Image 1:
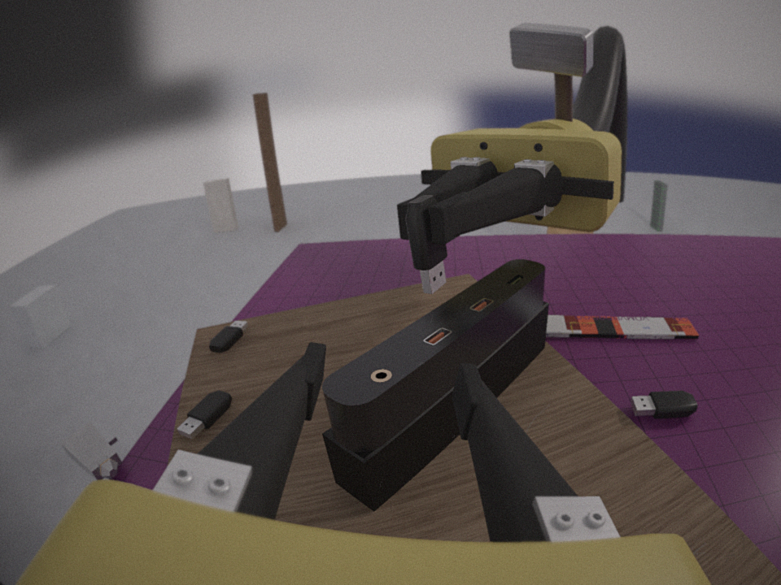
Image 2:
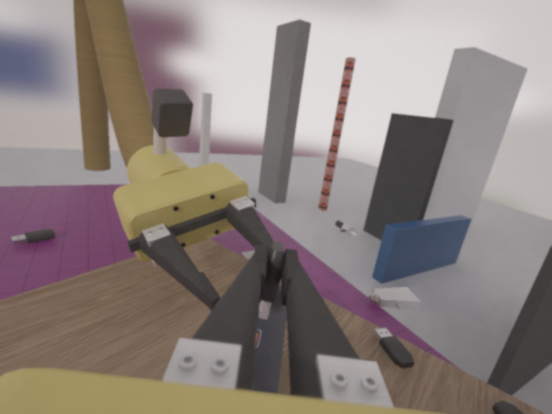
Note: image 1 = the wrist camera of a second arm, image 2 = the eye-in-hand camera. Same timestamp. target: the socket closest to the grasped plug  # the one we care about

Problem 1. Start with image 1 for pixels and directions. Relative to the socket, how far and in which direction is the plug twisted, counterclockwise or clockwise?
It's twisted 6° counterclockwise.

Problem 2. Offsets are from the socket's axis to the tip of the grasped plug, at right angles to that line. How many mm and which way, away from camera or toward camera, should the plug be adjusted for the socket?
5 mm toward the camera.

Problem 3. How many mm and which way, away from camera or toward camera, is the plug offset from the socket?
5 mm away from the camera.

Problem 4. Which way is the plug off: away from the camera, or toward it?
away

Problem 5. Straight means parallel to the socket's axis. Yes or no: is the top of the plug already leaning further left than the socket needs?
yes

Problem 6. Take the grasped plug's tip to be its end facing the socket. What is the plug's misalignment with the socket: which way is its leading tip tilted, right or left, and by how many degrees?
Right, 5 degrees

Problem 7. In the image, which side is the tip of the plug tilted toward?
Right
